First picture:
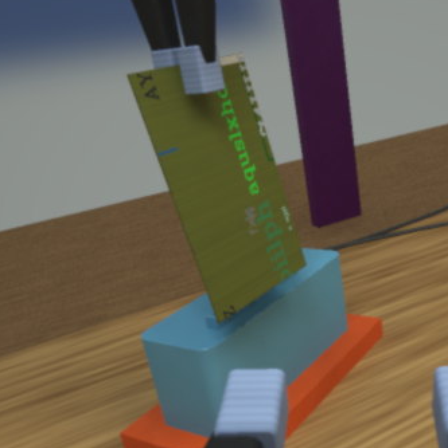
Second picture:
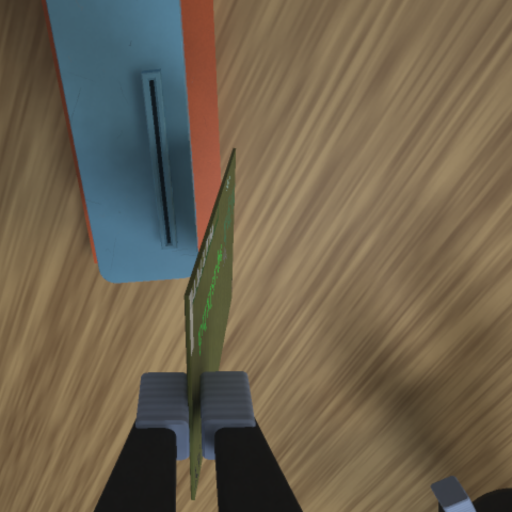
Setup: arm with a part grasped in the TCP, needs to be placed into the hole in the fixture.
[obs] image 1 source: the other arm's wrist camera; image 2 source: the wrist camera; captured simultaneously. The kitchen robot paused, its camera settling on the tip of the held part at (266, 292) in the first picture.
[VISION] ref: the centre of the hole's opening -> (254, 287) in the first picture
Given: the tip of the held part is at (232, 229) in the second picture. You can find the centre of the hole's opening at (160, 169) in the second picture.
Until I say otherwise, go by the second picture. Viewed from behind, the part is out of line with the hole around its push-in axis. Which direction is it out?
Clockwise
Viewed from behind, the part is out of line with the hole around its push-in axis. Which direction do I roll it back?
Counterclockwise
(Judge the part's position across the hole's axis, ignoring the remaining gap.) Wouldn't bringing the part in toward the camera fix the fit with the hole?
Yes
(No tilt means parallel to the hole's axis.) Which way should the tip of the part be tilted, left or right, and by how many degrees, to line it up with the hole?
Left, 9.9 degrees
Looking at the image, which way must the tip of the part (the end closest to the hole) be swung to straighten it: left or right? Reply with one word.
left
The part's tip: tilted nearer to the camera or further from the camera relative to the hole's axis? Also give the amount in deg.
nearer, 0.4°
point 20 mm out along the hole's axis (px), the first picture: (245, 244)
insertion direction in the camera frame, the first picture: [0.12, 0.91, 0.40]
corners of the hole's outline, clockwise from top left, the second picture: (149, 83), (153, 83), (170, 241), (166, 242)
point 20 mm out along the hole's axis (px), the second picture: (158, 190)
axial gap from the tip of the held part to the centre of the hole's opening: 9.0 mm
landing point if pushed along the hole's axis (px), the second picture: (230, 219)
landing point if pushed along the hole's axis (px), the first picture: (270, 312)
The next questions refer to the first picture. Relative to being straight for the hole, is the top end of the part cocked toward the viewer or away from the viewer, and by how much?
Away from the viewer, 6.2°
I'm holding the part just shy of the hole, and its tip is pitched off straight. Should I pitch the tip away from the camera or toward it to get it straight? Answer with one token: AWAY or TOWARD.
AWAY
